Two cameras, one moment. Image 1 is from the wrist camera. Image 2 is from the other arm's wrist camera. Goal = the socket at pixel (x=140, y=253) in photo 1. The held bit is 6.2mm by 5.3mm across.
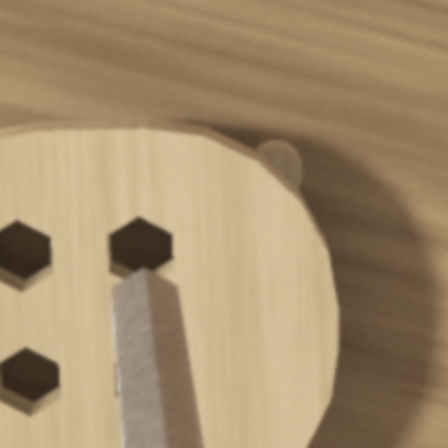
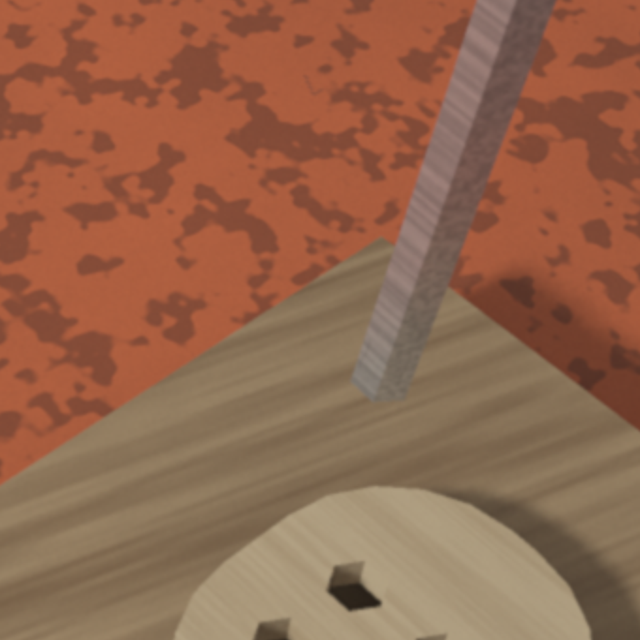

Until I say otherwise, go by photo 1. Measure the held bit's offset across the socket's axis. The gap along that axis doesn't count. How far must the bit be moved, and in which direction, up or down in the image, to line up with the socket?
3.8 mm down

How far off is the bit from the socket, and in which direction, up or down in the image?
3.8 mm up

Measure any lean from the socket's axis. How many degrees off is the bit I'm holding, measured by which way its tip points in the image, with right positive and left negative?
-4°

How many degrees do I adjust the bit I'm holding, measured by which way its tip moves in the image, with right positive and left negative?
4°

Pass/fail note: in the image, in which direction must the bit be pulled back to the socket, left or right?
Left

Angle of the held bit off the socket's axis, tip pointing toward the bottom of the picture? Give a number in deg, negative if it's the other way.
-3

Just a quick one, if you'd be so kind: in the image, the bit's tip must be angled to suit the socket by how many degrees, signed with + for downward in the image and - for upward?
+3°
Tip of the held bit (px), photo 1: (145, 302)
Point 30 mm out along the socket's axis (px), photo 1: (129, 351)
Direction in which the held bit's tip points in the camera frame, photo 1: [-0.10, -0.45, 0.89]
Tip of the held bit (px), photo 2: (380, 382)
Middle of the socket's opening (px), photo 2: (357, 586)
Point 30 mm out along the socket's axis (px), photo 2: (401, 407)
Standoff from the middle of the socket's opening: 29.2 mm
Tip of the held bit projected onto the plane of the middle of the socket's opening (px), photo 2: (341, 557)
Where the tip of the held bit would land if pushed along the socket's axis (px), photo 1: (153, 212)

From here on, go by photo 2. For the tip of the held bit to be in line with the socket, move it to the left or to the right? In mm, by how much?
2.4 mm right
